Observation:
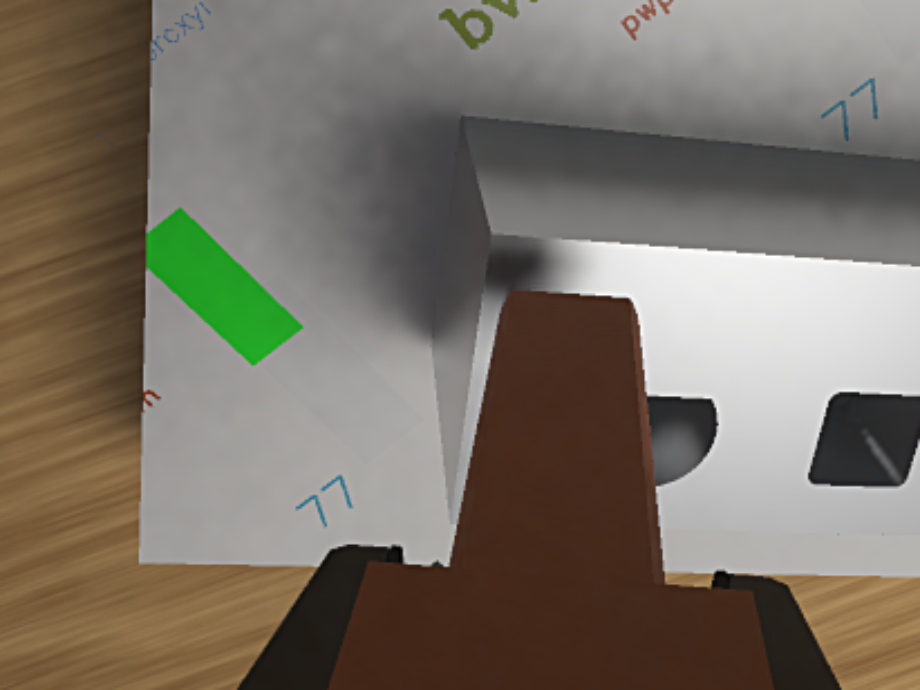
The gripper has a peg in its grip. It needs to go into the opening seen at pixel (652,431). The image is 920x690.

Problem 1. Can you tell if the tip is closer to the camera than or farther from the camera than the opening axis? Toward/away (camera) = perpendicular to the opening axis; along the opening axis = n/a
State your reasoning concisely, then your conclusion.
Tip at [568, 327], opening at [652, 431]
Gap along the axis ≈ 9.1 mm
Pushed straight in, it lands at [554, 287]
Its miss has a component of 169.7 px closer to the camera
Scale that way ≈ 7.32 px/mm
Offset = 169.7 / 7.32 = 23.2 mm
So: closer
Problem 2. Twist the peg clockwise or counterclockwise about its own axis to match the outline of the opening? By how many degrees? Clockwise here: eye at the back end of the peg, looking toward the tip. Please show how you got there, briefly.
Across its tip, its midline runs from [507, 322] to [630, 331]
Matched to the opening, that would run from [508, 317] to [629, 336]
So it's rolled about 5° counterclockwise
So: 5 degrees clockwise
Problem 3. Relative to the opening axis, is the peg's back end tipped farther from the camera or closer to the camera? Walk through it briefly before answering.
Tip at [568, 327]
30 mm back along its center line: [560, 493]
If it were straight, that would be at [634, 514]
The difference has a component of 41.4 px closer to the camera
At about 10.37 px/mm, that's 41.4 / 10.37 = 4.0 mm
Its back end leans asin(4.0 / 30) = 8° that way, so its tip points farther from the camera
So: closer
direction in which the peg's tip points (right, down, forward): [0.05, -0.29, 0.96]
